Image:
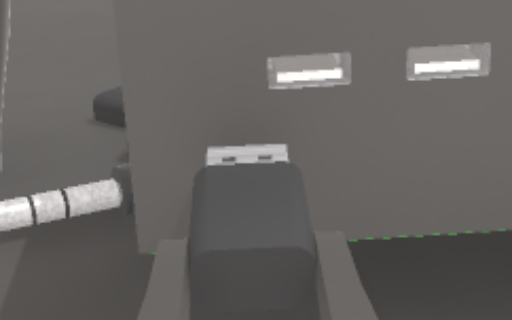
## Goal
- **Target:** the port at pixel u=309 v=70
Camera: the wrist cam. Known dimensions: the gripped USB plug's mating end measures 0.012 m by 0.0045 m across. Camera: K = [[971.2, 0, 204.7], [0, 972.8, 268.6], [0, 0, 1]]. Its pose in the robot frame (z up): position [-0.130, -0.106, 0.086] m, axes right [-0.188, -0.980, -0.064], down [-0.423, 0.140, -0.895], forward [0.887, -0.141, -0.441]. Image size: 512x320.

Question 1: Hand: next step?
Tilt the gripped USB plug's back end 2° right, pivoting on its tip. Move the gripped USB plug 12 mm right and 10 mm towards the camera. Then push it straight in.

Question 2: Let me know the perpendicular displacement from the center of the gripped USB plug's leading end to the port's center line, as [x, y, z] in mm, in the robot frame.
[-1.7, -9.8, 12.6]

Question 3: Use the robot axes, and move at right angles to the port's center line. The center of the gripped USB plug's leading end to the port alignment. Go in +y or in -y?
-y

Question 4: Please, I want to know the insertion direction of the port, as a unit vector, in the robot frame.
[0.98, -0.18, 0.00]

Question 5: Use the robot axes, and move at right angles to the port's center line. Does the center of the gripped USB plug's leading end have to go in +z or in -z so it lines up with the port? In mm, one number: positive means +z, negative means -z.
13

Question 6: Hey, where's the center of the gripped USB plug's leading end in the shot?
[247, 158]

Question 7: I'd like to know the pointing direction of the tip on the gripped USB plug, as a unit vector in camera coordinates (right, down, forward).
[0.02, -0.47, 0.88]

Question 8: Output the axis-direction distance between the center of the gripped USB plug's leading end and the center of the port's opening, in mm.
1 mm

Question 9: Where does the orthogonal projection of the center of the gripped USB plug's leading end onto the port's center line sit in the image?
[310, 73]

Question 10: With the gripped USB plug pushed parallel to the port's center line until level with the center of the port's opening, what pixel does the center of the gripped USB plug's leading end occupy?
[246, 155]

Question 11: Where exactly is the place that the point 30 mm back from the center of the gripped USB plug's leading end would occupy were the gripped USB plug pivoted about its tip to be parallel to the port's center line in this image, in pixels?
[259, 240]
